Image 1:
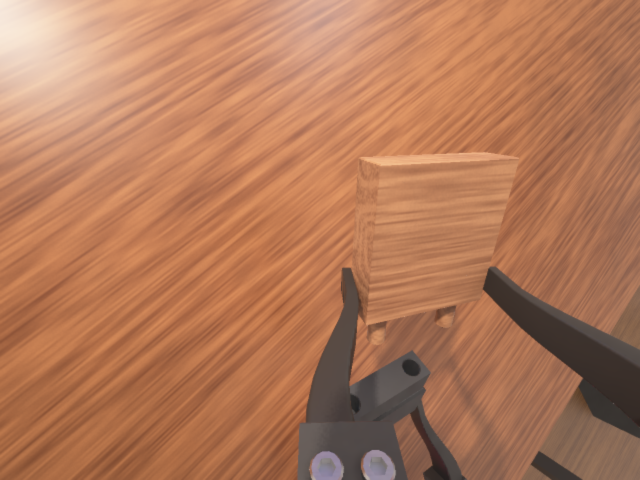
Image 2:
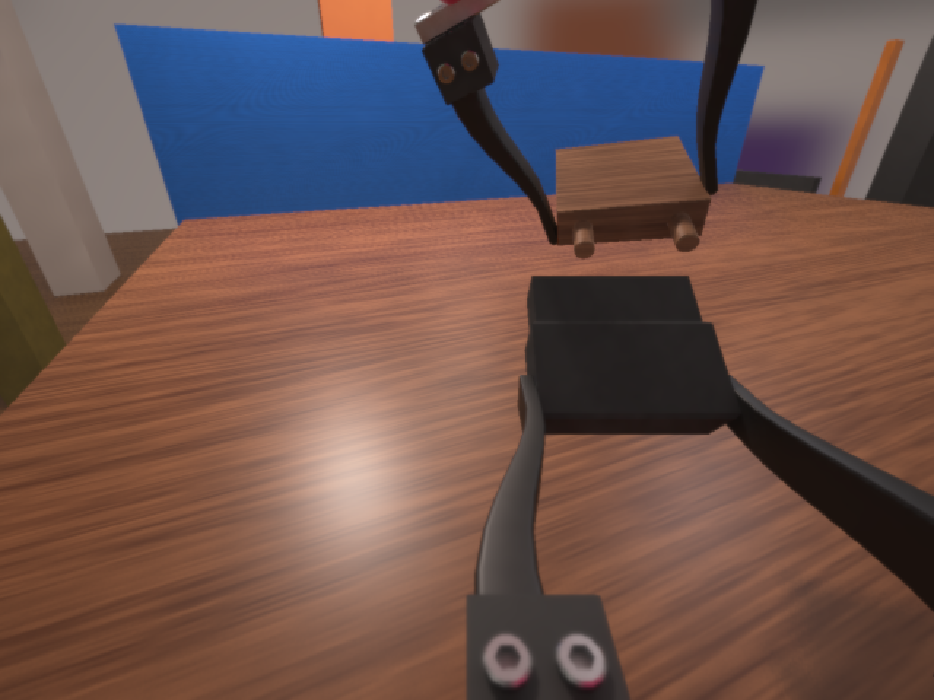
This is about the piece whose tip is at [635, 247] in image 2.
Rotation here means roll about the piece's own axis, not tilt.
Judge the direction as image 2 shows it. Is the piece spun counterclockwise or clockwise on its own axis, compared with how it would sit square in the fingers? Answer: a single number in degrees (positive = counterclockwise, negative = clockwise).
-16
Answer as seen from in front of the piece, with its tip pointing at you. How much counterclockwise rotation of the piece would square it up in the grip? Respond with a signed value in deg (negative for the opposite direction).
16
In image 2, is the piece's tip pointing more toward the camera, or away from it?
Toward
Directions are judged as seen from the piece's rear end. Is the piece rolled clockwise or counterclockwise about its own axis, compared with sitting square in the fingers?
Counterclockwise
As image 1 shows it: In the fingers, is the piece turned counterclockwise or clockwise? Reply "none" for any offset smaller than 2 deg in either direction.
Counterclockwise
